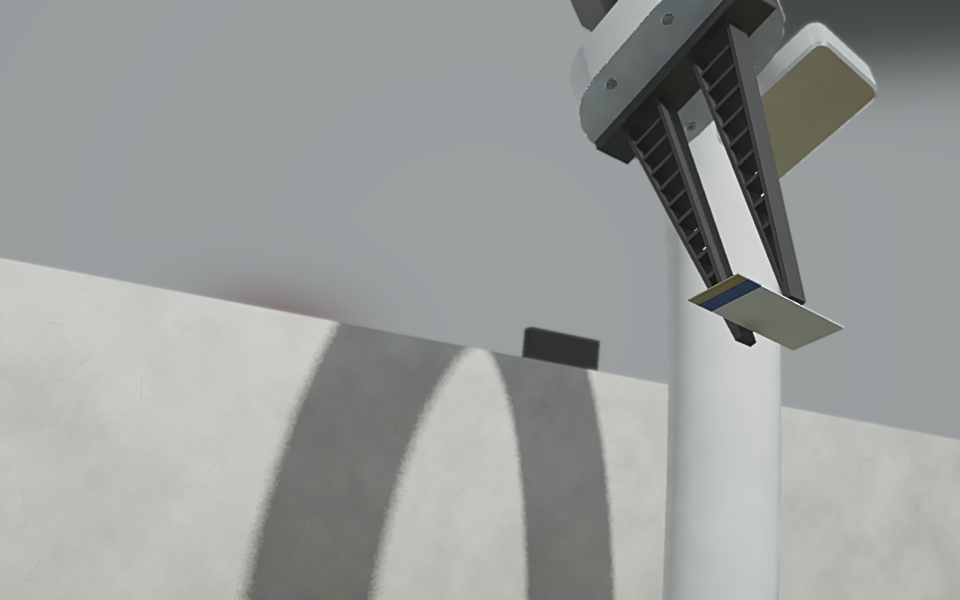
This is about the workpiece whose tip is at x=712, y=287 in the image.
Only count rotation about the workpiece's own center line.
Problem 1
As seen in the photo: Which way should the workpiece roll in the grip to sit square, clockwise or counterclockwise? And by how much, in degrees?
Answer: 15° counterclockwise

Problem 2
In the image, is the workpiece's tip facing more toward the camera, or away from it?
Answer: toward

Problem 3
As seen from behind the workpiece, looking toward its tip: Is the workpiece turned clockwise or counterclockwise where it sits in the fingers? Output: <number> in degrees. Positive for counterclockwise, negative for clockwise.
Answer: 15
